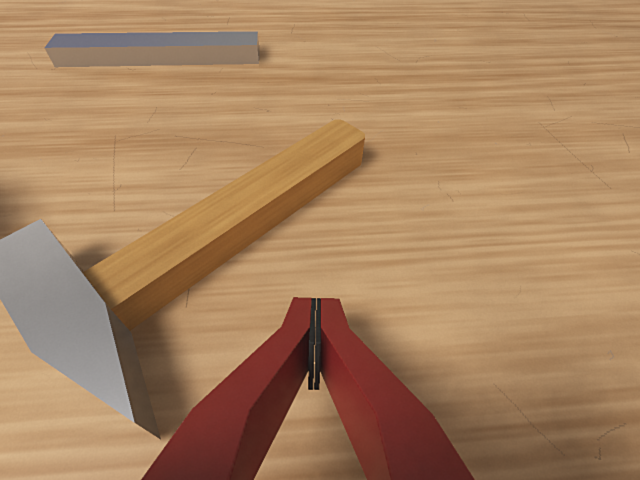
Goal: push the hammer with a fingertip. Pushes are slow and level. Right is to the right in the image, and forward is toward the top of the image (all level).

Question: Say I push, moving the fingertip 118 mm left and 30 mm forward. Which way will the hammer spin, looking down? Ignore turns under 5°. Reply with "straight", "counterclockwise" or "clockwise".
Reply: counterclockwise
